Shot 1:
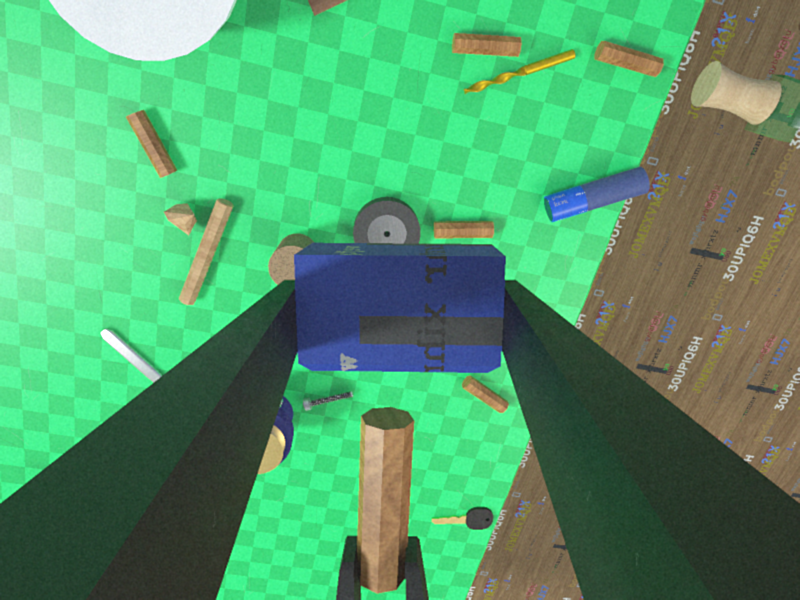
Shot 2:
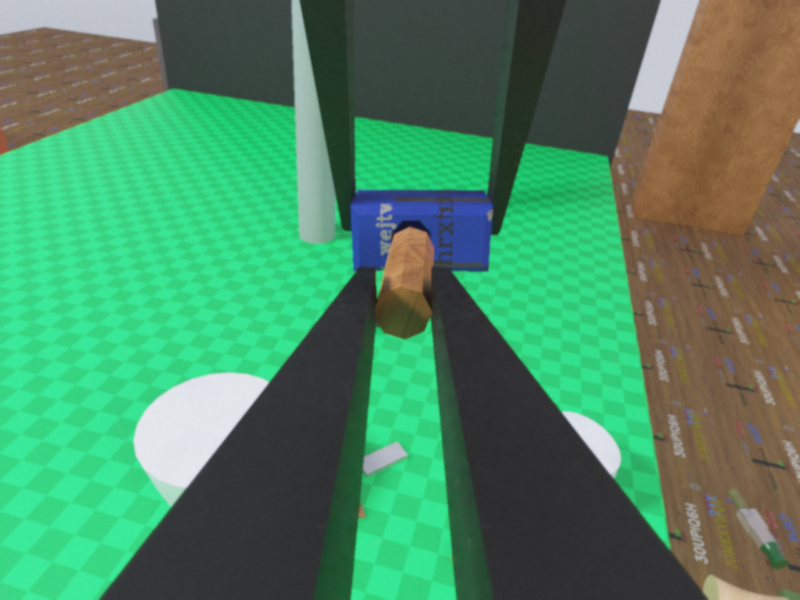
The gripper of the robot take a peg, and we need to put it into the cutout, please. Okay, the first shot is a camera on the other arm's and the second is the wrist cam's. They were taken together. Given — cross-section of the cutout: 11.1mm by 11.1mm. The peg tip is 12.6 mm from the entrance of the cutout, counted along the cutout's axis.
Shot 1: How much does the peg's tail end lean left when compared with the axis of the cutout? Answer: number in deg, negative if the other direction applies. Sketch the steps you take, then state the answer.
Leading end at [387, 417]
30 mm back along its center line: [382, 538]
If it were straight, that would be at [387, 540]
The difference has a component of 5.2 px left
At about 4.39 px/mm, that's 5.2 / 4.39 = 1.2 mm
Its tail end leans asin(1.2 / 30) = 2° that way, so its leading end points right
Answer: +2
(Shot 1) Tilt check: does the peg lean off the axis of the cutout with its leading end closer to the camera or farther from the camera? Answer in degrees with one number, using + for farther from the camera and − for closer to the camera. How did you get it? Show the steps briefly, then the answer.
Leading end at [387, 417]
30 mm back along its center line: [382, 538]
If it were straight, that would be at [387, 540]
The difference has a component of 1.7 px farther from the camera
At about 2.81 px/mm, that's 1.7 / 2.81 = 0.6 mm
Its tail end leans asin(0.6 / 30) = 1° that way, so its leading end points closer to the camera
Answer: -1
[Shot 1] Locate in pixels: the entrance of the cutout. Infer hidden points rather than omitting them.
[386, 360]
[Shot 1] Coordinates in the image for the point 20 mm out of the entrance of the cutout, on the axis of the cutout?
[386, 446]
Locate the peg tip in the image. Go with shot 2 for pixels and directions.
[411, 248]
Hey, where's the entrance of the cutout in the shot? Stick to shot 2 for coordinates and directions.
[410, 240]
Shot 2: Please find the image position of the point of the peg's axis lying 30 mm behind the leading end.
[405, 294]
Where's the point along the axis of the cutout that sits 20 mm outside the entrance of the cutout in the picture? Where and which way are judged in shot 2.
[410, 263]
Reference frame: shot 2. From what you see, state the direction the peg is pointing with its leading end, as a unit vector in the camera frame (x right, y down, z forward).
[0.06, -0.40, 0.91]
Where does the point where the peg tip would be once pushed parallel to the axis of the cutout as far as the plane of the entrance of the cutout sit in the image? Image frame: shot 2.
[411, 235]
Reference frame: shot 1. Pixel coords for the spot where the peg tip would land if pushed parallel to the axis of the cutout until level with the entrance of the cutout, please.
[387, 362]
